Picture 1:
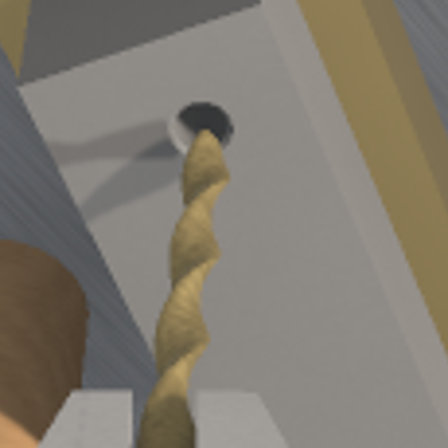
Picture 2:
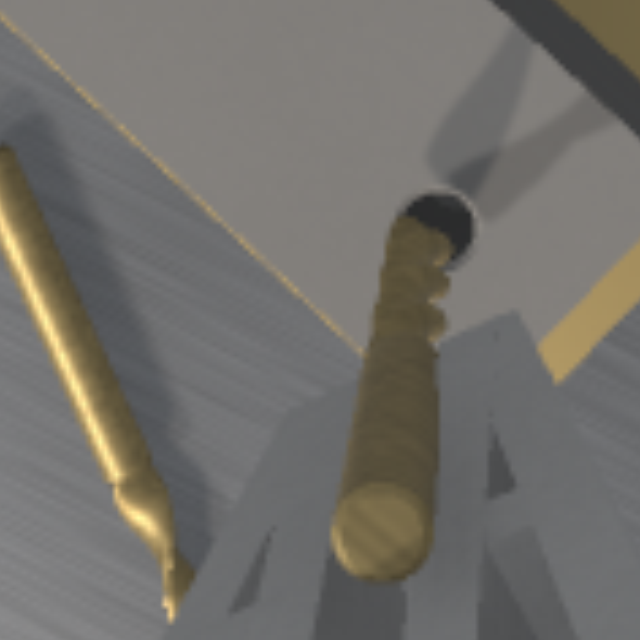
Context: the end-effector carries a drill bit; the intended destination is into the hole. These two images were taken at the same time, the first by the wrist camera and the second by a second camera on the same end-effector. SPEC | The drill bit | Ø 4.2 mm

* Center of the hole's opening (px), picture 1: [200, 129]
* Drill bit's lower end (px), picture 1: [210, 149]
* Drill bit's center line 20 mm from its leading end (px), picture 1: [188, 295]
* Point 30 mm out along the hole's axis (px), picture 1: [199, 352]
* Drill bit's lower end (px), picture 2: [420, 240]
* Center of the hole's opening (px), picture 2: [437, 229]
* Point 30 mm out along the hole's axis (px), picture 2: [387, 359]
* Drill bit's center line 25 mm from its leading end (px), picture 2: [408, 328]
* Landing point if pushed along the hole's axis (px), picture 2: [424, 230]
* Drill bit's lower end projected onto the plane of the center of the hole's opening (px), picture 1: [210, 132]

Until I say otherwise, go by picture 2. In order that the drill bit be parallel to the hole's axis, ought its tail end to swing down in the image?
Yes

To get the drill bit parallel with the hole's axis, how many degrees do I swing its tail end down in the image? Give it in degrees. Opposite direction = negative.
2.8
